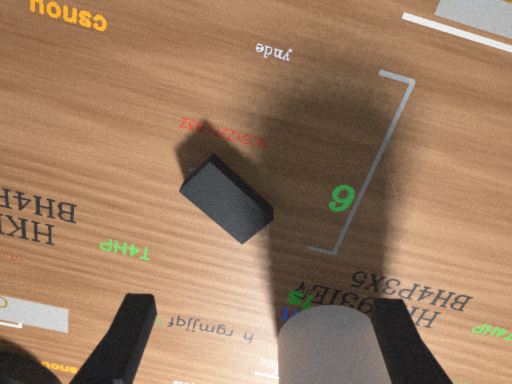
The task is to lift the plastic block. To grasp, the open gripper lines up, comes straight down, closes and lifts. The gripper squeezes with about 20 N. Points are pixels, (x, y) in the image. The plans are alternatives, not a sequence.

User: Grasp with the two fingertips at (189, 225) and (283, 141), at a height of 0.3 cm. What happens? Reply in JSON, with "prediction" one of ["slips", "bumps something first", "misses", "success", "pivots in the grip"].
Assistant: {"prediction": "success"}

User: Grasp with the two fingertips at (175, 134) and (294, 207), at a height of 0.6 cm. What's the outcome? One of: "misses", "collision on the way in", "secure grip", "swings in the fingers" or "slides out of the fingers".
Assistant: slides out of the fingers

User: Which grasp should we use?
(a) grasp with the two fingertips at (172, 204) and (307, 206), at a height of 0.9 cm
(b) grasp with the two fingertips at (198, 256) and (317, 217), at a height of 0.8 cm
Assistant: (a)
